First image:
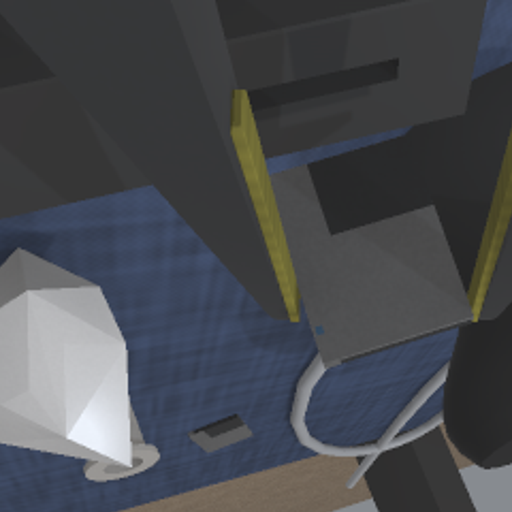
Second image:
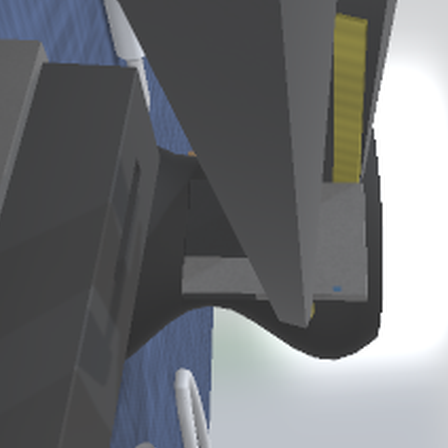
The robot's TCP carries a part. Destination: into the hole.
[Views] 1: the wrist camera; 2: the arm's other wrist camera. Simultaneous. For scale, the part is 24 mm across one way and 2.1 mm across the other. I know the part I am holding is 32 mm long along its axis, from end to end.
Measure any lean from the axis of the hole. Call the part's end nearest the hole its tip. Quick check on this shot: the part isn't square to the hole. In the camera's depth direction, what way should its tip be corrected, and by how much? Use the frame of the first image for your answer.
Away from the camera, 2°
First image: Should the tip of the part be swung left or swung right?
It should be swung right.
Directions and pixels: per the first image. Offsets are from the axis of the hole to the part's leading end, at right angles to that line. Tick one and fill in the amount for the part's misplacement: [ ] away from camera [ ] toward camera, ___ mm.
Away from camera, 3.9 mm
